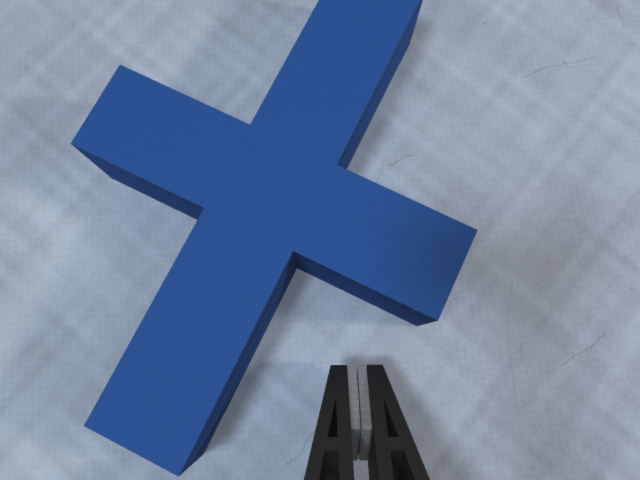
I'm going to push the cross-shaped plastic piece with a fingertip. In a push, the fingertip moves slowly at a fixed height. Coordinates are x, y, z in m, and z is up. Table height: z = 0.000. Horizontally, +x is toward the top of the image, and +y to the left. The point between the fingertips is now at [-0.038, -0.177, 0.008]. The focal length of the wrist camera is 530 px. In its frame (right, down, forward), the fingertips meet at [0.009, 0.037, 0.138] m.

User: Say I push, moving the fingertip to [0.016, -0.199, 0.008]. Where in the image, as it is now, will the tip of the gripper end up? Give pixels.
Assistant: [430, 187]

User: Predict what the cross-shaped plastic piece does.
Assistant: It slides, and turns counterclockwise by about 35° (seen from above).

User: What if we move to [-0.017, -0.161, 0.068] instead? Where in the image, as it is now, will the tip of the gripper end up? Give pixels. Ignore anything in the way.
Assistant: [279, 266]

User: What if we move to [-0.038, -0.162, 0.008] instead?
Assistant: [299, 382]

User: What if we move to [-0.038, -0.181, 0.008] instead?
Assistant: [373, 382]

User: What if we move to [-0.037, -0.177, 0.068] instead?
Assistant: [384, 403]
